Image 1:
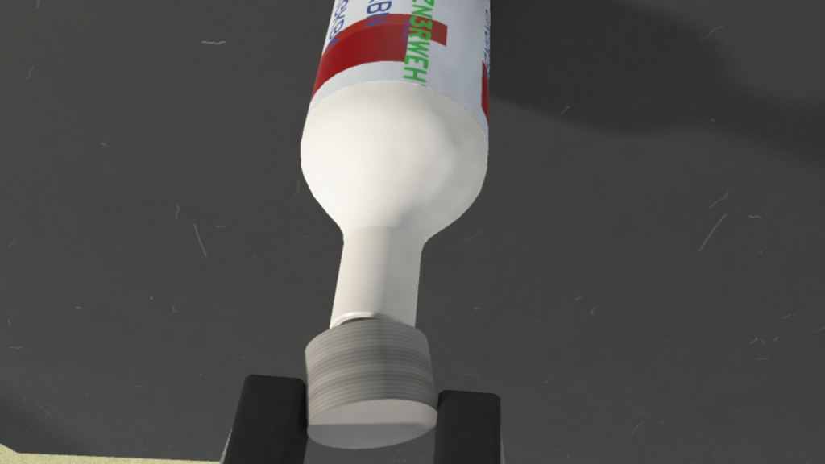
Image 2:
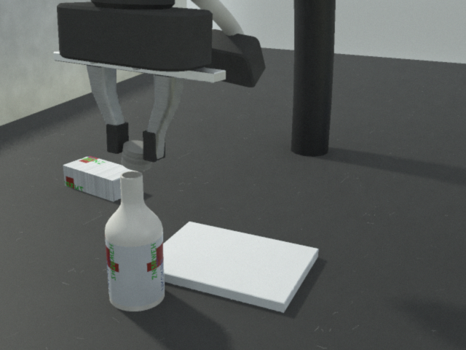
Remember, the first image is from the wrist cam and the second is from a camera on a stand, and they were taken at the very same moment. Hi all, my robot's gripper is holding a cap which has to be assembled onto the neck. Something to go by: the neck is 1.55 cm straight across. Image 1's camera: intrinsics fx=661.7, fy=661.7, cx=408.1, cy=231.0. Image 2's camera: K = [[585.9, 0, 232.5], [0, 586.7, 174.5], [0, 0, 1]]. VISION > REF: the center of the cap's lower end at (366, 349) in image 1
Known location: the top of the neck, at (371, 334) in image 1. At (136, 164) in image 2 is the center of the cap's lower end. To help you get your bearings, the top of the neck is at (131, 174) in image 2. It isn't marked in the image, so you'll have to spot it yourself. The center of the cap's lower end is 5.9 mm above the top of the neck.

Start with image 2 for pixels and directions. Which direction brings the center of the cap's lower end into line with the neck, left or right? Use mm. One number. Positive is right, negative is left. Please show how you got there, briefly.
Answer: Leading end at (136, 164), neck at (131, 174)
Gap along the axis ≈ 5.9 mm
Pushed straight on, it lands at (136, 172)
Its miss has a component of 5.5 px right
Scale that way ≈ 1.45 px/mm
Offset = 5.5 / 1.45 = 3.8 mm
Answer: -3.8

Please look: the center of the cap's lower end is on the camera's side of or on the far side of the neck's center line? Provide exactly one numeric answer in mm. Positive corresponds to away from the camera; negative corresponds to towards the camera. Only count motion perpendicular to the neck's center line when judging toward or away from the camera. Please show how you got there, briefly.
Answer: Image 2: leading end at (136, 164), neck at (131, 174)
Image 1: leading end at (366, 349), neck at (371, 334)
Let g be the gap along the axis, d the offset away from image 2's camera, and s the offset to the right in image 2
s ≈ 3.8 mm
In image 2 it looks 7.1 mm out along the axis: 0.93 g + 0.36 d = 7.1
In image 1 it looks -0.5 mm across the axis (right is positive): -0.71 d + 0.71 s = -0.5
Solving: g = 5.9 mm, d = 4.5 mm
Answer: 4.5

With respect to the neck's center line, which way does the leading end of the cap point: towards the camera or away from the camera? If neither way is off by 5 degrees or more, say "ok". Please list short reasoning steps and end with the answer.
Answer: Leading end at (136, 164)
10 mm back along its center line: (138, 151)
If it were straight, that would be at (135, 150)
The difference has a component of 0.6 px towards the camera
At about 0.47 px/mm, that's 0.6 / 0.47 = 1.3 mm
Its back end leans asin(1.3 / 10) = 7° that way, so its leading end points away from the camera
Answer: Away

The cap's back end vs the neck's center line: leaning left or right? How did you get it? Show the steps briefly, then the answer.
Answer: Leading end at (136, 164)
10 mm back along its center line: (138, 151)
If it were straight, that would be at (135, 150)
The difference has a component of 2.3 px right
At about 1.46 px/mm, that's 2.3 / 1.46 = 1.6 mm
Its back end leans asin(1.6 / 10) = 9° that way, so its leading end points left
Answer: Right
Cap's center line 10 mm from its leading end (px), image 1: (371, 404)
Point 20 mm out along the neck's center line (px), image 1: (357, 442)
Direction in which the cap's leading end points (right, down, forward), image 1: [-0.12, -0.80, 0.59]
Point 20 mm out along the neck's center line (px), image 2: (129, 147)
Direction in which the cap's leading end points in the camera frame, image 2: [-0.19, 0.88, 0.44]
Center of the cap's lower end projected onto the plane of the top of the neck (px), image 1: (370, 318)
